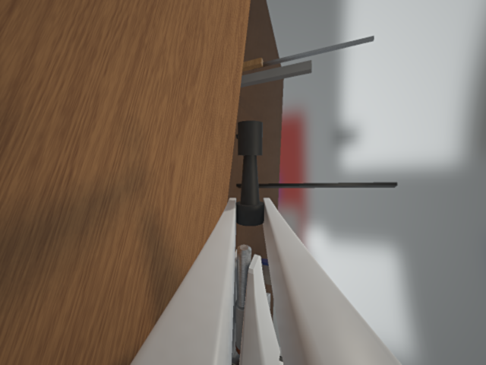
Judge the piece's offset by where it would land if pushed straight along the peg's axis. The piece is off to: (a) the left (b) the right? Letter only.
b
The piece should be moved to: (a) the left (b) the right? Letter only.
a
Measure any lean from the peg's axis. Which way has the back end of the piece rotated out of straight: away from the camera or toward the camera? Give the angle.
Away from the camera, 19°
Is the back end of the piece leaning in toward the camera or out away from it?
away
